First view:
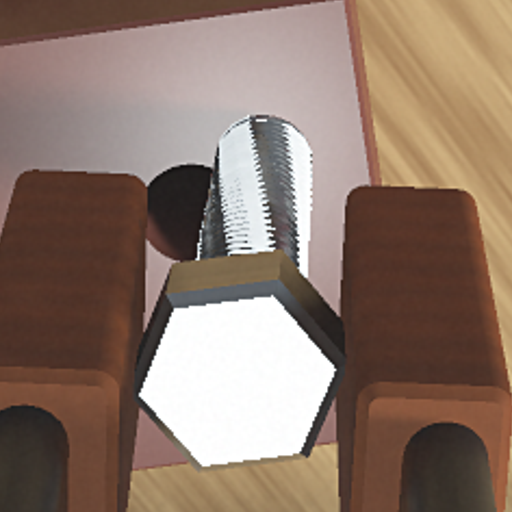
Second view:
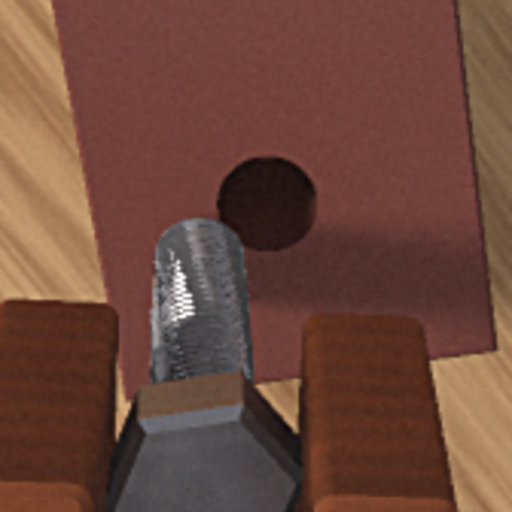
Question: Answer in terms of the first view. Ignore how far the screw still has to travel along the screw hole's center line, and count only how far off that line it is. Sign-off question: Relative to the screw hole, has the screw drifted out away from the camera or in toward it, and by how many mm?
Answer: In toward the camera, 3.8 mm
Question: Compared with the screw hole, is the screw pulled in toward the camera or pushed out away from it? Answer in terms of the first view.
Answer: Pulled in
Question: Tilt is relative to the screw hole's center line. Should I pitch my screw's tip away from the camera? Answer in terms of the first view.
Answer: No.
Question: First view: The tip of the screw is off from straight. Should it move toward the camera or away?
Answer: toward
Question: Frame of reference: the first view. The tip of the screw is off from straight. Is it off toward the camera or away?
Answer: away
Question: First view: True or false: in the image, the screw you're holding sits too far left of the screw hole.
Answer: False
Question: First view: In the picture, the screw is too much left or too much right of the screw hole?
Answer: Too much right
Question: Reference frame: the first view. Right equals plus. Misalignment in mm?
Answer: 4.1 mm
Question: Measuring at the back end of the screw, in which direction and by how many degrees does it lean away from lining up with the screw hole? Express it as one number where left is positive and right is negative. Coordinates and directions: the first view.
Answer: +2°
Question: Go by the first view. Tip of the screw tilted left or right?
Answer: Right
